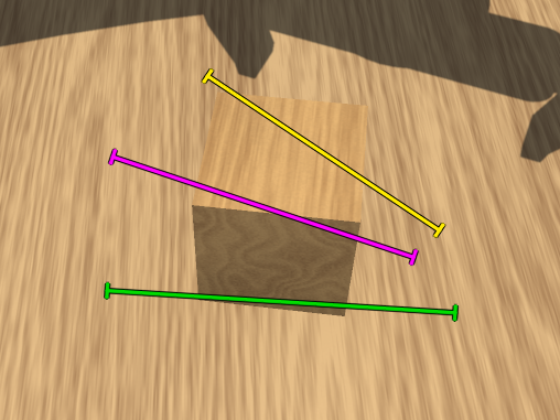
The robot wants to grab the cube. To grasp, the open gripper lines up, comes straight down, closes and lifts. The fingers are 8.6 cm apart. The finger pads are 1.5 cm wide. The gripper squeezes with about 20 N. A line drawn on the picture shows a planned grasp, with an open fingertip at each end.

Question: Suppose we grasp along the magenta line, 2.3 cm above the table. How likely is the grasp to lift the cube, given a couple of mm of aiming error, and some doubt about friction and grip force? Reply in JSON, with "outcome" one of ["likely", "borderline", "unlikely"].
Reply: {"outcome": "likely"}
